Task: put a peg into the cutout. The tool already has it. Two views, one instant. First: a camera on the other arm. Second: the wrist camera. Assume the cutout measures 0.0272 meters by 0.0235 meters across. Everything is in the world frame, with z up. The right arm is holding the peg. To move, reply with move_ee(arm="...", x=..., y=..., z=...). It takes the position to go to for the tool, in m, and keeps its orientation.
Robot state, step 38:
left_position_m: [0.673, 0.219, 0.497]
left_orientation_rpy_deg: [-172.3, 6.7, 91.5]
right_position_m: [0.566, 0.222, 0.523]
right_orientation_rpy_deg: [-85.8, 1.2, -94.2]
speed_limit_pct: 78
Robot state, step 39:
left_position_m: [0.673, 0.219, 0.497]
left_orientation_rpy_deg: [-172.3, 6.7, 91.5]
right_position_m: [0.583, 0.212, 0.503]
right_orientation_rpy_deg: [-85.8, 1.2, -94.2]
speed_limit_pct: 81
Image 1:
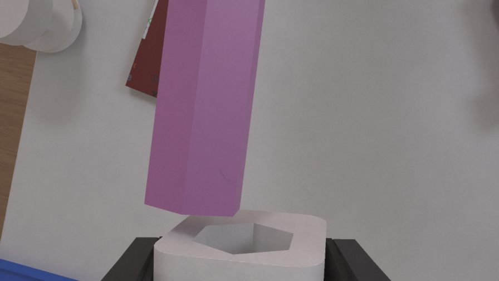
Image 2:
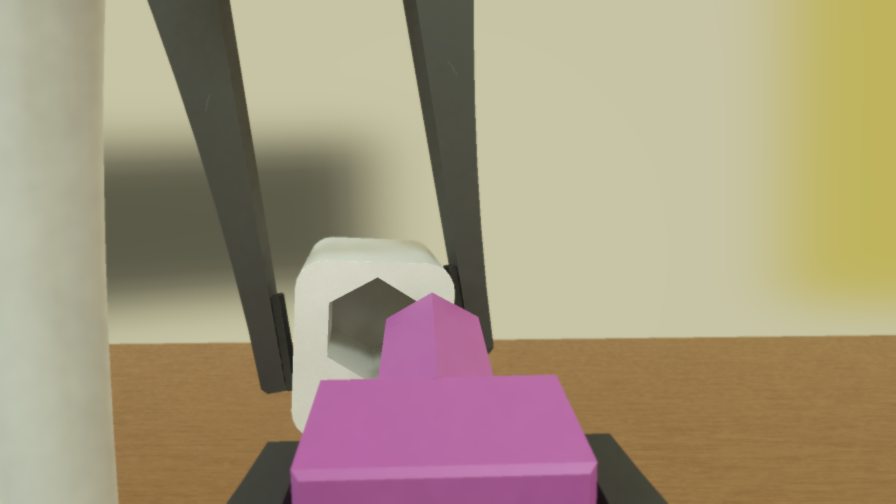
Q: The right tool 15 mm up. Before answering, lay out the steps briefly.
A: Now at [0.583, 0.212, 0.503]
Move by [0.000, 0.000, 0.015]
x: 0.583 + 0.000 = 0.583
y: 0.212 + 0.000 = 0.212
z: 0.503 + 0.015 = 0.518
So: move_ee(arm="right", x=0.583, y=0.212, z=0.518)
